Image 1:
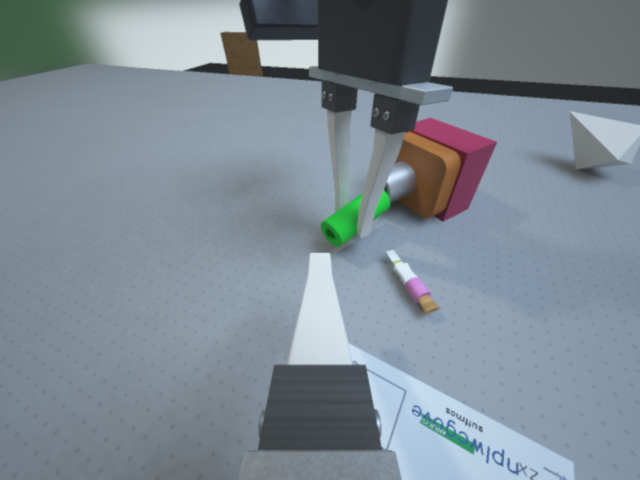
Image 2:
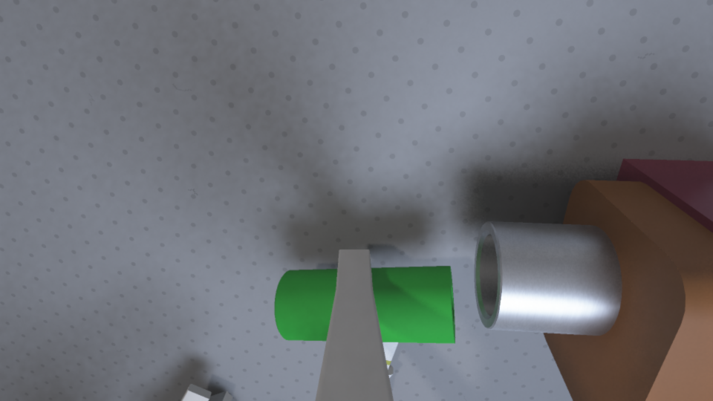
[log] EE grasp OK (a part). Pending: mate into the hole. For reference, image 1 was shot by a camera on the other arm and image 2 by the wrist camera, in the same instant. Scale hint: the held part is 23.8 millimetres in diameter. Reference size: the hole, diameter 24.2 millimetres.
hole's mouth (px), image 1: (377, 188)
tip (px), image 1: (378, 198)
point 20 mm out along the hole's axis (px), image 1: (359, 196)
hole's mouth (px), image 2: (485, 274)
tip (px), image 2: (452, 303)
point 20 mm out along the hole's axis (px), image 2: (418, 270)
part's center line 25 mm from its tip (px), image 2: (375, 304)
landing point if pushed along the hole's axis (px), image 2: (480, 305)
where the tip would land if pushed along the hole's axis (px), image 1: (386, 195)
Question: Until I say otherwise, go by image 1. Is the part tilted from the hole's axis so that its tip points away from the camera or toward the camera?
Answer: away
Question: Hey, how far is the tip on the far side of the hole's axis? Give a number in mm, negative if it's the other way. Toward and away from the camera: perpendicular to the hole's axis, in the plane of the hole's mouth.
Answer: -8.9
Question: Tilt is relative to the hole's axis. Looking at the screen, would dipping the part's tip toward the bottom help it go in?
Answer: Yes
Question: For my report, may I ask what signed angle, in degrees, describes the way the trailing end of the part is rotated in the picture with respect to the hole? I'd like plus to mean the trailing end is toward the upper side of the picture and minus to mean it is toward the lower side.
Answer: -12°
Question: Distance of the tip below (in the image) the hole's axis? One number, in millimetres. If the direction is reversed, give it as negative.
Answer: 8.1
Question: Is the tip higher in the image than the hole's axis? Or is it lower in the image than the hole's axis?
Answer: lower
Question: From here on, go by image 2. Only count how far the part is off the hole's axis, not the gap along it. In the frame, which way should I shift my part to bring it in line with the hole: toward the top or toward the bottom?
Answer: top
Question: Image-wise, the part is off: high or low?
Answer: Low
